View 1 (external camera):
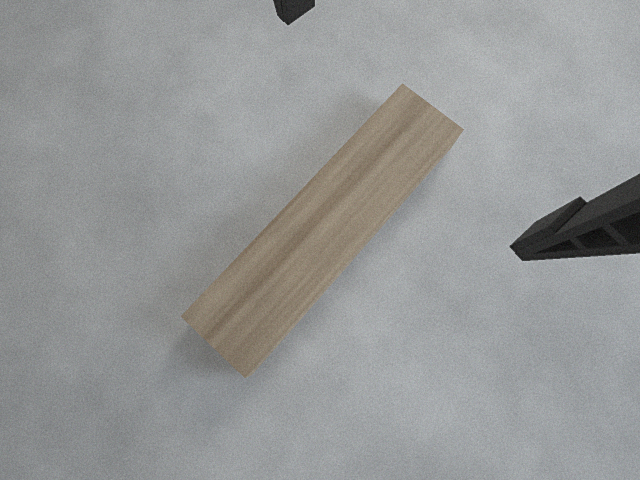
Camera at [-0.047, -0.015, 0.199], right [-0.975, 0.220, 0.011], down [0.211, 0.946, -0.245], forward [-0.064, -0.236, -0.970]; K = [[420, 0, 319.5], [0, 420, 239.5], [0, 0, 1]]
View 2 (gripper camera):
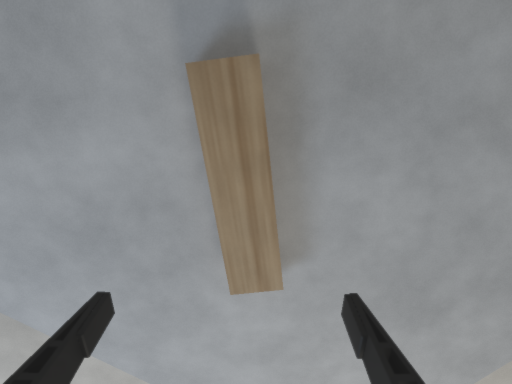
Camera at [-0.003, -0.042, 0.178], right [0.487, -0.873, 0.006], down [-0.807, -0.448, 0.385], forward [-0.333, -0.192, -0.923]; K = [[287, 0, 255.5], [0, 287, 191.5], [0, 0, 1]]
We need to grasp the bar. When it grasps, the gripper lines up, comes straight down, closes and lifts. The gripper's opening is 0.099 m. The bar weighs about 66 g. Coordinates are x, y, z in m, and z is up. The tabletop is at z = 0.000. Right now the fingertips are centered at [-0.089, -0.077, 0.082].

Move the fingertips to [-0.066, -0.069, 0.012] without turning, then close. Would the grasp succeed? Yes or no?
Yes

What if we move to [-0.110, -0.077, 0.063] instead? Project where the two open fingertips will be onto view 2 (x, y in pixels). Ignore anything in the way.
[117, 302] and [308, 303]

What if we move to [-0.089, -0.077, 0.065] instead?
[128, 277] and [332, 278]

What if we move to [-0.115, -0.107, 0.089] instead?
[153, 377] and [368, 378]

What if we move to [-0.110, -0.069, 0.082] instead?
[81, 327] and [301, 329]

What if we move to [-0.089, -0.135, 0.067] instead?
[236, 324] and [426, 325]

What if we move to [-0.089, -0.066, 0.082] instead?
[89, 293] and [322, 294]

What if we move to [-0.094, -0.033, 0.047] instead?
[58, 226] and [249, 228]

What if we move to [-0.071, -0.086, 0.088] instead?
[143, 292] and [391, 293]
